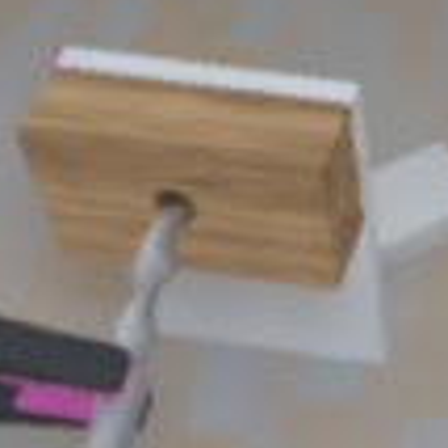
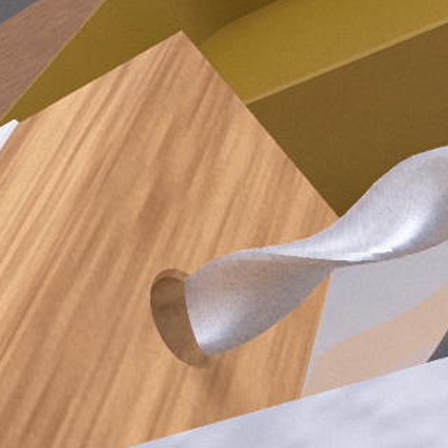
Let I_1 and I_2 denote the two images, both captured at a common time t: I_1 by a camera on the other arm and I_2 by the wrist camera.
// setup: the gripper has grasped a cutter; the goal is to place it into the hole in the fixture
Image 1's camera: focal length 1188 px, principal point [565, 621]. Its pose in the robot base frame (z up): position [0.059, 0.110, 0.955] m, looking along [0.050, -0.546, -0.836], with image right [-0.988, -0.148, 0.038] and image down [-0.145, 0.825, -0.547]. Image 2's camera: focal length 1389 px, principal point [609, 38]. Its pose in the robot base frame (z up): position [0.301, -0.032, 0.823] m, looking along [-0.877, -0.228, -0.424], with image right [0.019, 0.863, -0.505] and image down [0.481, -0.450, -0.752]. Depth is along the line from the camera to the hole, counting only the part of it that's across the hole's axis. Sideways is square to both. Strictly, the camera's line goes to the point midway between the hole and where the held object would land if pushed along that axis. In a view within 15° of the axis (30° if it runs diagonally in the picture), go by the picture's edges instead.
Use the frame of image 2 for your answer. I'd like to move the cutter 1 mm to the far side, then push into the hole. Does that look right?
No. Swing the cutter's tail end 8 degrees to the near side, pivoting on its leading end. Then make that move, and push it straight in.
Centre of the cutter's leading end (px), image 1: [171, 214]
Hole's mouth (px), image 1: [175, 209]
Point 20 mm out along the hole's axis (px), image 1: [148, 263]
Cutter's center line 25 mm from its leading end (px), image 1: [150, 288]
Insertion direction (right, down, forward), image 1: [0.15, -0.82, 0.55]
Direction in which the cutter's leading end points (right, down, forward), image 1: [0.03, -0.87, 0.49]
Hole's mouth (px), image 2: [187, 318]
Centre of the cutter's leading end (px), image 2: [198, 316]
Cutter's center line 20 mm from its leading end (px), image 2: [360, 233]
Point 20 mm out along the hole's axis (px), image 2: [338, 240]
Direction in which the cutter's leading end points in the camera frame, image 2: [-0.88, 0.46, 0.09]
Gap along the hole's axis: 2 mm
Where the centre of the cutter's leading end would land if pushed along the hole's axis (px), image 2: [186, 322]
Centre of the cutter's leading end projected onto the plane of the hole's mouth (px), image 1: [173, 209]
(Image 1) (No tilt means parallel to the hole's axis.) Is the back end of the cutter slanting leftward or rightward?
It slants rightward.
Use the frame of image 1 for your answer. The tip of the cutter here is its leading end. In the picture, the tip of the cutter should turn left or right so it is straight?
right
